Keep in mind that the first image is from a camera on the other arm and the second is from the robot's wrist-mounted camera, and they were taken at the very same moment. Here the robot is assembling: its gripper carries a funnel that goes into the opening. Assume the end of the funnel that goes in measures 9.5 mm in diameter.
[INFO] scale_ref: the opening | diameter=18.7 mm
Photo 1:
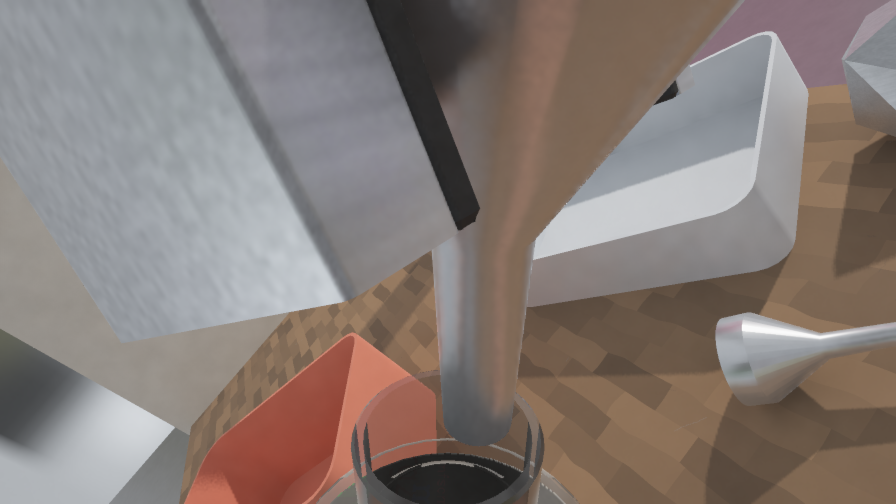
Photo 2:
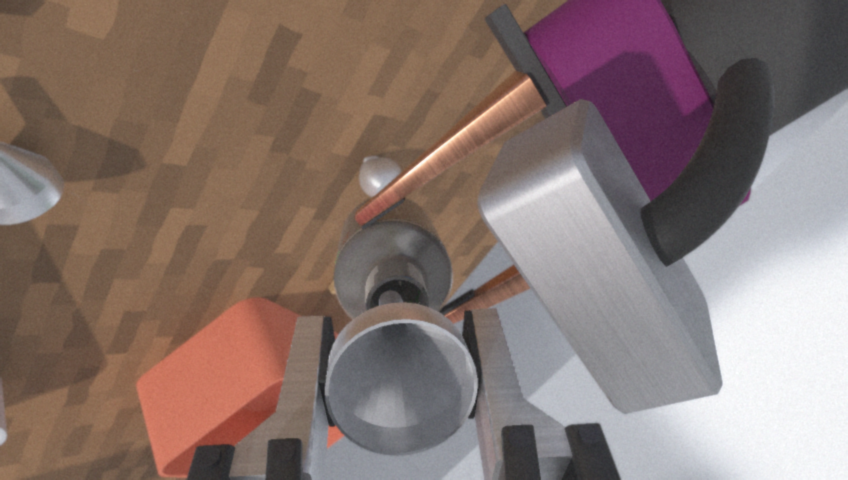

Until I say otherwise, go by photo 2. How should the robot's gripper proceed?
It's lined up and straight, so guide it straight in.
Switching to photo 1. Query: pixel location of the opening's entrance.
(447, 432)
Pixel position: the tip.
(477, 418)
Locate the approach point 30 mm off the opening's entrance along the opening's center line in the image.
(447, 179)
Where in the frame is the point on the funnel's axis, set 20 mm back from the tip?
(482, 264)
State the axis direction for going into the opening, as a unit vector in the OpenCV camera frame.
[0.00, 0.87, 0.49]
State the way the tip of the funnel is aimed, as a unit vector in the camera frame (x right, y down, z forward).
[0.01, 0.87, 0.50]
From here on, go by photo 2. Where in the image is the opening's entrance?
(397, 306)
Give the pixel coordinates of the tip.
(390, 301)
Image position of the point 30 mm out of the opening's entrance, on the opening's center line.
(403, 347)
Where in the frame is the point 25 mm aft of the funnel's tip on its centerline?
(394, 334)
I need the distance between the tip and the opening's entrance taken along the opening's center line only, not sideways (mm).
1.4
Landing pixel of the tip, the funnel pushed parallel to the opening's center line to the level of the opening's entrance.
(390, 299)
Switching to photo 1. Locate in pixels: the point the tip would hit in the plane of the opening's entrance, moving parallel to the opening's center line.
(476, 427)
